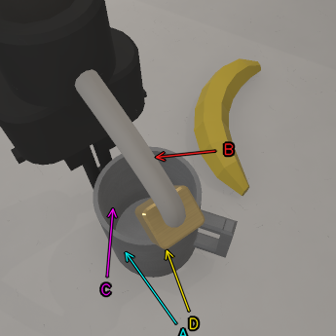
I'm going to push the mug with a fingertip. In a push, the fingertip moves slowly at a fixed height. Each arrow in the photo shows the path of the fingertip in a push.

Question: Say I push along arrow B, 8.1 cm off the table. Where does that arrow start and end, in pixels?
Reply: From (215, 151) to (156, 157)

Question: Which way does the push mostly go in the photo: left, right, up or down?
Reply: left

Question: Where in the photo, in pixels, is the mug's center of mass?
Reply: (158, 221)

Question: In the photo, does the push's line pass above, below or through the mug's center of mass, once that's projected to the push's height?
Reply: Above it

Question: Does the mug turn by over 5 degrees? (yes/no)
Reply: yes
